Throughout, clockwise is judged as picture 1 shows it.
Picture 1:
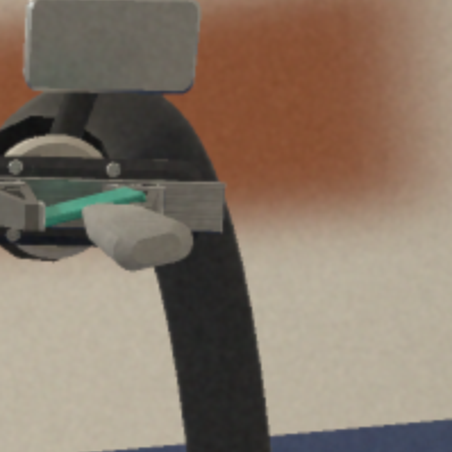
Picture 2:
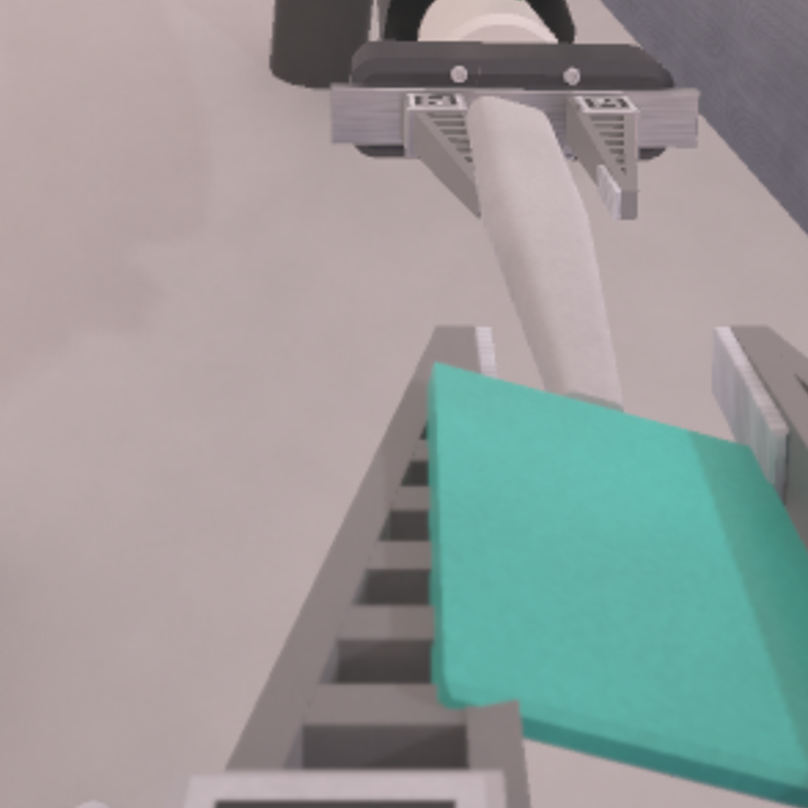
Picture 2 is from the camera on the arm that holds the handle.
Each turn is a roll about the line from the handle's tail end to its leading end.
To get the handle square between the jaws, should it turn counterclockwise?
no
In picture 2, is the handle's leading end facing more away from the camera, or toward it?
away
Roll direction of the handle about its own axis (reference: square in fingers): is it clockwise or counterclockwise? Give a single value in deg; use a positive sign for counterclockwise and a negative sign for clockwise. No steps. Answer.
15.9
